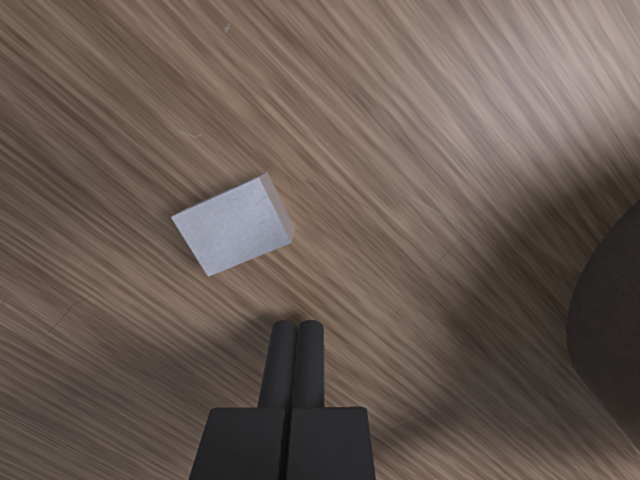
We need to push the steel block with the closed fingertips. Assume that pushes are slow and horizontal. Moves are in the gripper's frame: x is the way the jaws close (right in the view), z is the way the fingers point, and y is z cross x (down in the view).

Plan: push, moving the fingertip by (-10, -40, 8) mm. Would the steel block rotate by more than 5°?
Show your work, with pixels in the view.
The push goes from (298, 333) to (261, 228).
In the view, it goes mostly up.
The center of mass is at (237, 223).
The push's line passes right of the center of mass.
Pushing up, right of the center of mass, turns it counterclockwise.
Answer: Yes.
